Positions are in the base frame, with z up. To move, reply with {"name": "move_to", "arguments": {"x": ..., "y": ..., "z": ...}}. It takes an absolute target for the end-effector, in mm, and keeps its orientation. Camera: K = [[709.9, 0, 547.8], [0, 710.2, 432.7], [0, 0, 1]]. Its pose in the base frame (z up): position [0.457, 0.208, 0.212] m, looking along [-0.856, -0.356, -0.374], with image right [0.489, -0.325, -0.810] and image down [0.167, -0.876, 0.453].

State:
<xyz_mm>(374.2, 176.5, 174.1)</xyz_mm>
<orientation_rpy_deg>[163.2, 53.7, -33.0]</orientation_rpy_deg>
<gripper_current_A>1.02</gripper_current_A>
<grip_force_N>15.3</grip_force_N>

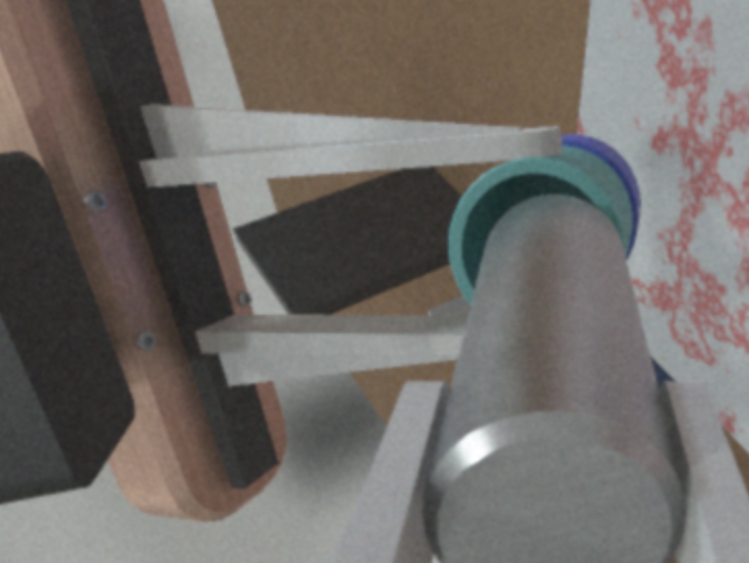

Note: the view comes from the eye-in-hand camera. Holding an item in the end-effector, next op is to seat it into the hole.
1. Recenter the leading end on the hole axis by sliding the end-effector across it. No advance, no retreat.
{"name": "move_to", "arguments": {"x": 371.9, "y": 179.2, "z": 176.8}}

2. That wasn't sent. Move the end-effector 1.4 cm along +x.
{"name": "move_to", "arguments": {"x": 388.2, "y": 176.5, "z": 174.1}}
